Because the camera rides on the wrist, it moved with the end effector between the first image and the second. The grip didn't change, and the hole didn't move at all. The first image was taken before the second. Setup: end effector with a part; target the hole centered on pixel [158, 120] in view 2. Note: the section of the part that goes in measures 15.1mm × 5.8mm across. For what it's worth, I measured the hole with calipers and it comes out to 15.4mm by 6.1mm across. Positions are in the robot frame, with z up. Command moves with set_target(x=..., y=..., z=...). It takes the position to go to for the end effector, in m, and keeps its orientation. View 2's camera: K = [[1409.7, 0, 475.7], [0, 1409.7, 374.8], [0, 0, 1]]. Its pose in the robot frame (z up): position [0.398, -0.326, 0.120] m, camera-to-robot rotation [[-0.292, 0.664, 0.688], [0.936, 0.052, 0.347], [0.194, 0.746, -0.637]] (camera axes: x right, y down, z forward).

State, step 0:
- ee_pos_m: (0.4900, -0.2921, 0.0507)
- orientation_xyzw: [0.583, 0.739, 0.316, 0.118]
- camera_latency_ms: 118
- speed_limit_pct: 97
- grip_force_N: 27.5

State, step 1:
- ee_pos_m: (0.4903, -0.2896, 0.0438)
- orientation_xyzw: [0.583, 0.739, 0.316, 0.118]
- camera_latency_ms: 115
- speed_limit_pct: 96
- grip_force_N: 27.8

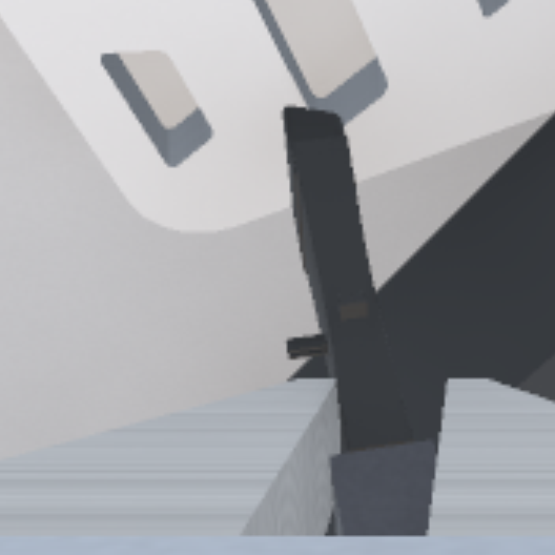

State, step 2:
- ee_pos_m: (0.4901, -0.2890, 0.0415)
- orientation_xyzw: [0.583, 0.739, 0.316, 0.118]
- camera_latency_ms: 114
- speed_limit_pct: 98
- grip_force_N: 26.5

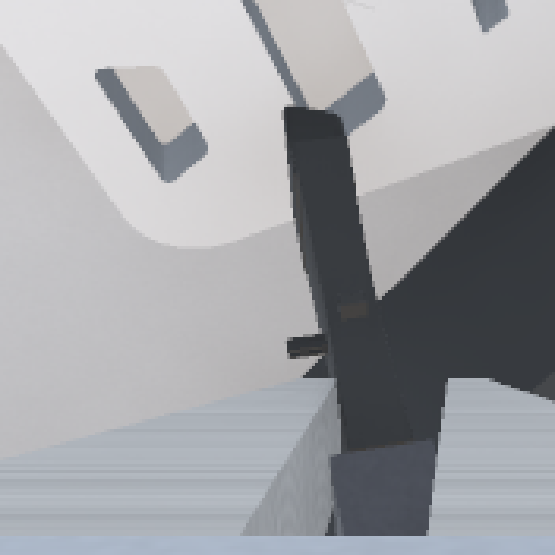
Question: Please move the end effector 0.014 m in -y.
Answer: set_target(x=0.4901, y=-0.3030, z=0.0415)
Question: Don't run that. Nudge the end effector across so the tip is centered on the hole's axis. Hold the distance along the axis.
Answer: set_target(x=0.4886, y=-0.3050, z=0.0415)
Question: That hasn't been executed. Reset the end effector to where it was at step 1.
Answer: set_target(x=0.4903, y=-0.2896, z=0.0438)
